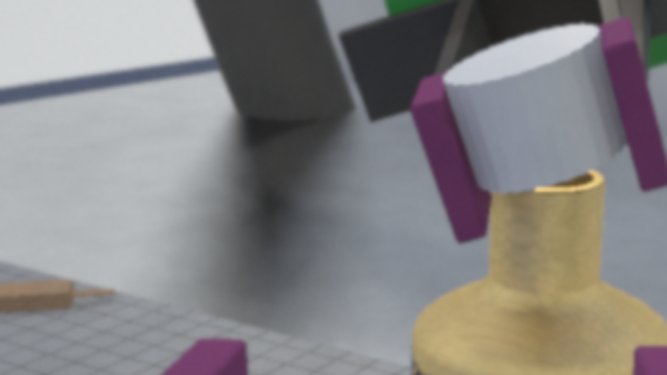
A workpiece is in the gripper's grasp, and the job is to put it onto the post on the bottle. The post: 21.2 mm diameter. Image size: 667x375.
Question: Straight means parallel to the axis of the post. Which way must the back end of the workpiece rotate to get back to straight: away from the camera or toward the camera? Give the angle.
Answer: Away from the camera, 4°
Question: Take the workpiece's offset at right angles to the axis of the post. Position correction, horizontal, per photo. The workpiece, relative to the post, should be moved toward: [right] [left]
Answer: Left
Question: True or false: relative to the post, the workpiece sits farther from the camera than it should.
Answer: False
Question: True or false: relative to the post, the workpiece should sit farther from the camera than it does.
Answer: True
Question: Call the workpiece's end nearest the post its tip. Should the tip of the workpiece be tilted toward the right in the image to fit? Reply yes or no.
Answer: no
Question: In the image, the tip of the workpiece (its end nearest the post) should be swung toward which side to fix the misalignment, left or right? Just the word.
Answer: left
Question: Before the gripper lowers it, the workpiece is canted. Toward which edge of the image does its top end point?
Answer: Left
